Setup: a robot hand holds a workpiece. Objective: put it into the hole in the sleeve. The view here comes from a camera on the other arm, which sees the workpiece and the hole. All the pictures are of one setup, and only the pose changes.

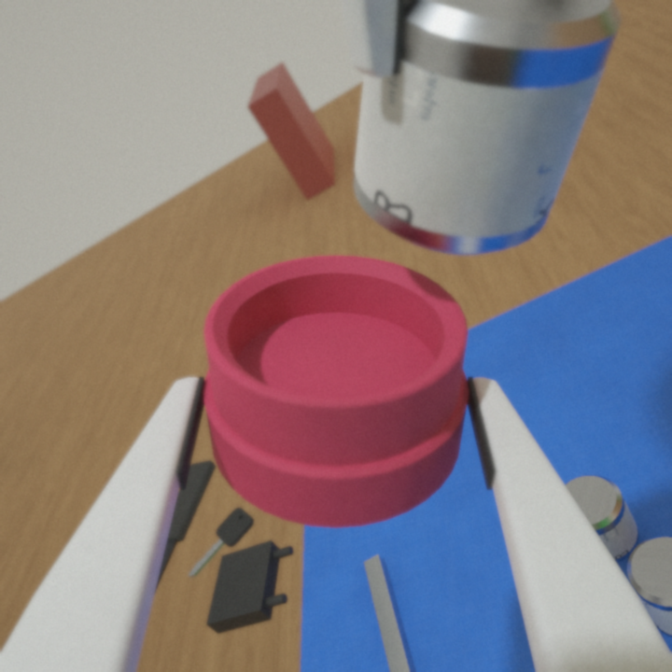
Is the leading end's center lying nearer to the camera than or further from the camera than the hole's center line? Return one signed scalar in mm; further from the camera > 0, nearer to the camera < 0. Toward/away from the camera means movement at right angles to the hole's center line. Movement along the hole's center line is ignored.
14.4

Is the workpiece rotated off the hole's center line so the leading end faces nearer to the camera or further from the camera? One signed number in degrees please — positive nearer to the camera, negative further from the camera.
-10
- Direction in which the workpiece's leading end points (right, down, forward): [-0.07, 0.68, 0.73]
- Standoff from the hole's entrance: 13.7 mm

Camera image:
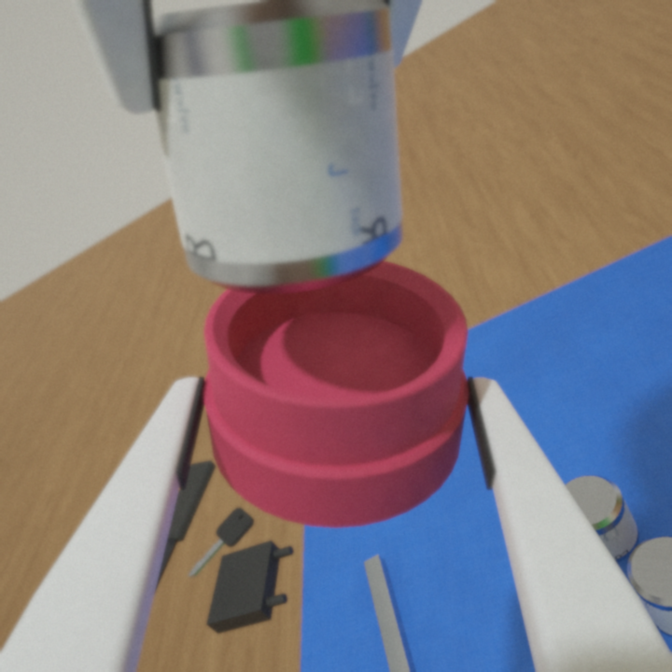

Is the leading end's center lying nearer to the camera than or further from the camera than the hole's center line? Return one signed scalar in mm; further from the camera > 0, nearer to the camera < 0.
-0.9

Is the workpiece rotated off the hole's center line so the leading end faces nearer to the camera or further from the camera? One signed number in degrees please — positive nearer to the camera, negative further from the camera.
9
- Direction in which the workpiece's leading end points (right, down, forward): [0.10, 0.89, 0.45]
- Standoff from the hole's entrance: 11.3 mm

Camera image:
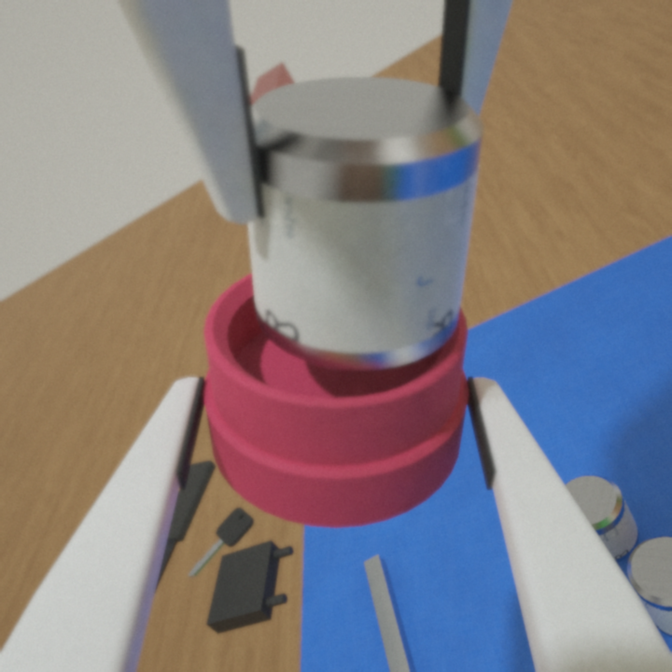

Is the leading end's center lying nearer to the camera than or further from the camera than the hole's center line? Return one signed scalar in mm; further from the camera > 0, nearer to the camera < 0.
-0.3

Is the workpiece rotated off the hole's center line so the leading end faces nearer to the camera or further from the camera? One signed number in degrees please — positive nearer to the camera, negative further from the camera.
0
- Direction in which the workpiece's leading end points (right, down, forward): [0.00, 0.81, 0.59]
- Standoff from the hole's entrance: 0.2 mm

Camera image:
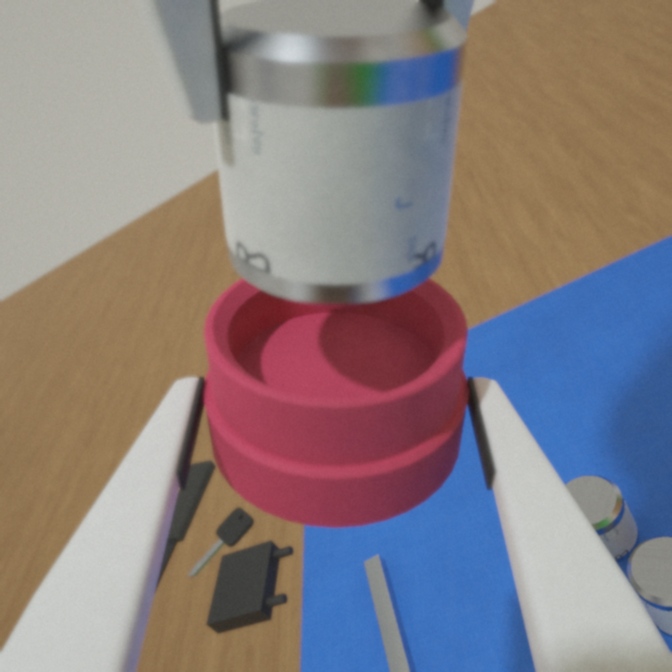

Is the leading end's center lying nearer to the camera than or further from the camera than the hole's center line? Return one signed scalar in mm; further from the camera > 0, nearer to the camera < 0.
0.0

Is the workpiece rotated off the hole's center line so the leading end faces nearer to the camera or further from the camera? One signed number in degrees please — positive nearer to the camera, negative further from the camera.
0
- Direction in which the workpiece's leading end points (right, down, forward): [0.00, 0.81, 0.59]
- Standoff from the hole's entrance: 10.4 mm

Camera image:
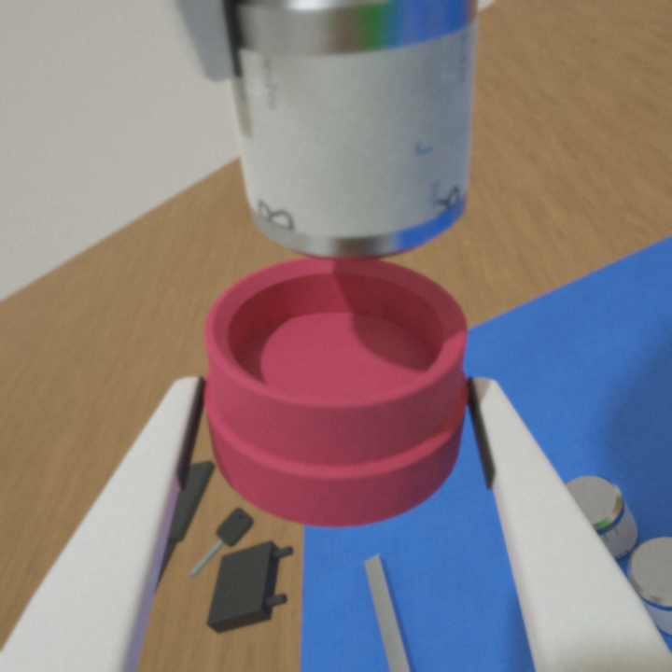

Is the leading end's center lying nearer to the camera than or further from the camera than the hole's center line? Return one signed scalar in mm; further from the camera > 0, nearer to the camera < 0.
3.5

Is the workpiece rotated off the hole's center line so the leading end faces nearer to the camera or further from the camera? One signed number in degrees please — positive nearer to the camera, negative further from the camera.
-3
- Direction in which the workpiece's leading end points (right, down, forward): [0.08, 0.77, 0.63]
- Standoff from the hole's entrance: 16.1 mm

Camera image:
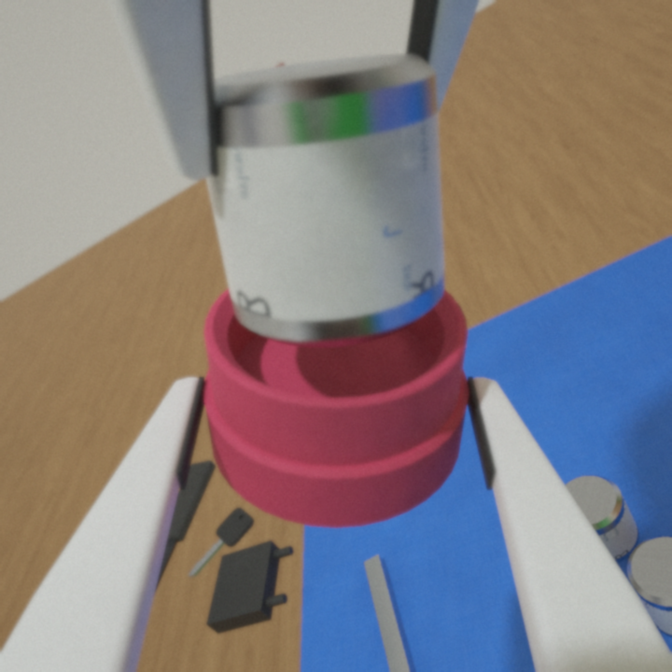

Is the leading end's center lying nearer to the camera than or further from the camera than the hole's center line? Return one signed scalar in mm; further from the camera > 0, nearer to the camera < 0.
-3.2

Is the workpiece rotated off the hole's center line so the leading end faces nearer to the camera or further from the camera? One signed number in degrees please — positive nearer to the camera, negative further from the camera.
9
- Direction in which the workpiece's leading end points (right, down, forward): [0.11, 0.89, 0.45]
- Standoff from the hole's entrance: 4.4 mm

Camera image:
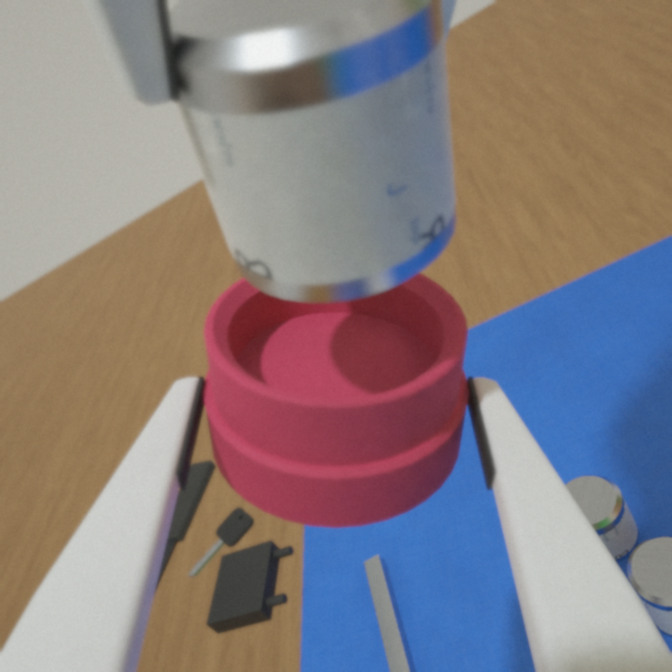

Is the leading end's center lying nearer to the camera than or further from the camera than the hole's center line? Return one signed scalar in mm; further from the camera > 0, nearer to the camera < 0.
-2.6

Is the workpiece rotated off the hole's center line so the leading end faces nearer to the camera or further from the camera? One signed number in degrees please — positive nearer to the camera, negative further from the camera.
-8
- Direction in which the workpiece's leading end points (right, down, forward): [0.19, 0.71, 0.68]
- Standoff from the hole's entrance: 14.8 mm

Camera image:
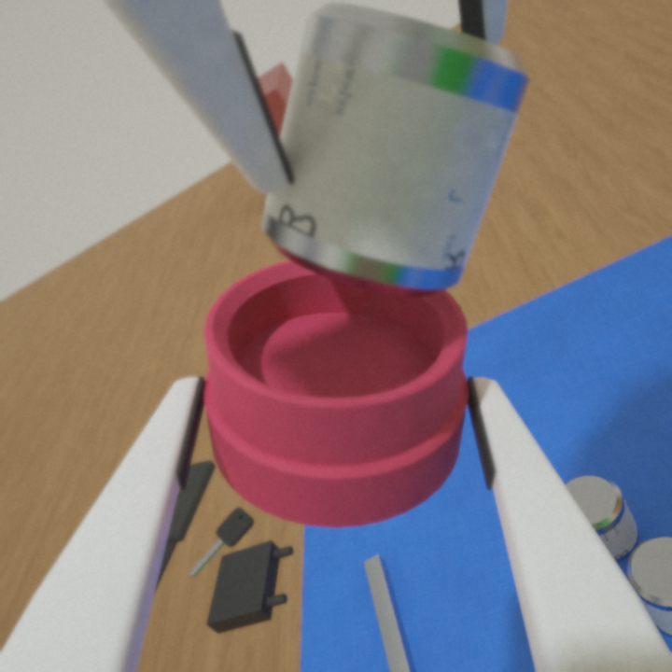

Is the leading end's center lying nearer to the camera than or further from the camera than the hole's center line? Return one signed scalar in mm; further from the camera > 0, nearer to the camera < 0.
2.7

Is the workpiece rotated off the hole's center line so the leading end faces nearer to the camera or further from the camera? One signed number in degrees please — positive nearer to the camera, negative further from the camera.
14
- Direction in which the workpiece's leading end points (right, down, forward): [-0.26, 0.90, 0.36]
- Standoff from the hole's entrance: 8.3 mm
